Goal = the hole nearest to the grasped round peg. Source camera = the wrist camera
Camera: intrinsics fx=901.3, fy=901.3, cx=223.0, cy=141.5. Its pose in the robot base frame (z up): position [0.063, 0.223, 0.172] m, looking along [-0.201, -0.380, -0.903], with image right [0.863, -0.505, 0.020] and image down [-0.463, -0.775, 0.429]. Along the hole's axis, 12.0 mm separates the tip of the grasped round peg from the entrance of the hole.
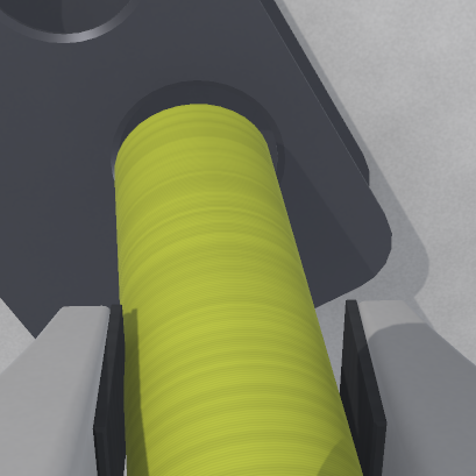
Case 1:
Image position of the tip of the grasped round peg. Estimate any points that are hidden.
(192, 166)
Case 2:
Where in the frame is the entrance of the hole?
(198, 161)
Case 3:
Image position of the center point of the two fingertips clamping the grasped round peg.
(234, 357)
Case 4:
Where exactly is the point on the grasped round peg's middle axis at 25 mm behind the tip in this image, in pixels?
(209, 268)
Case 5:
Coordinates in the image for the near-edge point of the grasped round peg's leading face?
(194, 106)
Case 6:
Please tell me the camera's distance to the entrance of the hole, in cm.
16.2 cm
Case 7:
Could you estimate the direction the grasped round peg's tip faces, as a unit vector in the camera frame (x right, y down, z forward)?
[-0.12, -0.56, 0.82]
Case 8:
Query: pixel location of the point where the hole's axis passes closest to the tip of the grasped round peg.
(197, 193)
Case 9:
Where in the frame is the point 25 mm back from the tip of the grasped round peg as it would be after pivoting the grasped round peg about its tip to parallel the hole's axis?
(190, 247)
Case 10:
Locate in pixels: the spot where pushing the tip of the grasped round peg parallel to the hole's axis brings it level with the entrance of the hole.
(193, 135)
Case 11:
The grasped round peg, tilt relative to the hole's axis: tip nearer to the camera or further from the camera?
nearer
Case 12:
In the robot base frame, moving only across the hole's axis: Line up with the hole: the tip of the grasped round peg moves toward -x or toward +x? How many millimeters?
1.9 mm -x
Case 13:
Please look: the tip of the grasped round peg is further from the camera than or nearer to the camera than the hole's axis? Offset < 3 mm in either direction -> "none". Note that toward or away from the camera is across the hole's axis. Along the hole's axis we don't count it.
nearer
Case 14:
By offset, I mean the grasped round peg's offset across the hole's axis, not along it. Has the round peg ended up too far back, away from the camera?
No
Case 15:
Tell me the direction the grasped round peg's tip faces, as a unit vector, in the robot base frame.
[-0.01, 0.19, -0.98]
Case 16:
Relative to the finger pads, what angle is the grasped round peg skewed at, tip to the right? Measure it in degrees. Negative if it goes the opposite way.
-6
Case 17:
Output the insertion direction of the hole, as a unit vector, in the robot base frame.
[0.00, 0.00, -1.00]
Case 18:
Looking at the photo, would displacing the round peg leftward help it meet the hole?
No
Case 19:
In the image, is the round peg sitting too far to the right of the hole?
No
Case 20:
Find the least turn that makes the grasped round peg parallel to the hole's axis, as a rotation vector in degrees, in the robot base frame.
[-11, -1, 0]
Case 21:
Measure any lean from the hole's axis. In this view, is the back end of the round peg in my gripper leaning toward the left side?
No
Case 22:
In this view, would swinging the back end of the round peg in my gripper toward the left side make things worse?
No
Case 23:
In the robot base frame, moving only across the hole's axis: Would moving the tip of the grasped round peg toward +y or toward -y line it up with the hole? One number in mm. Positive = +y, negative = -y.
-4.9
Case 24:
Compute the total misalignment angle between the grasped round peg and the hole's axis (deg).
11
